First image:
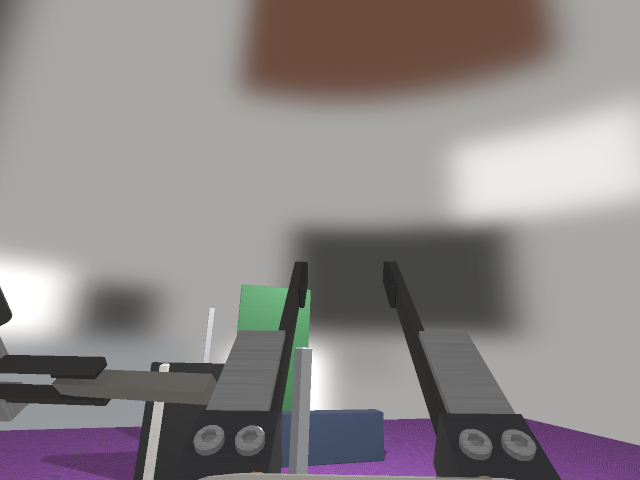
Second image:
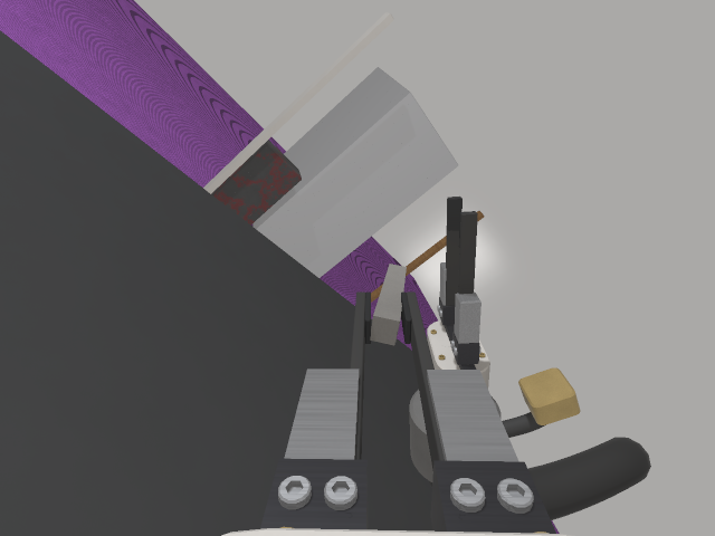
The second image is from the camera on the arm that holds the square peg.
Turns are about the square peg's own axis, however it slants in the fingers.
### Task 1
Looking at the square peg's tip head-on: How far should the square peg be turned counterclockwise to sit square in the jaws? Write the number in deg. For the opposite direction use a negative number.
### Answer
-11
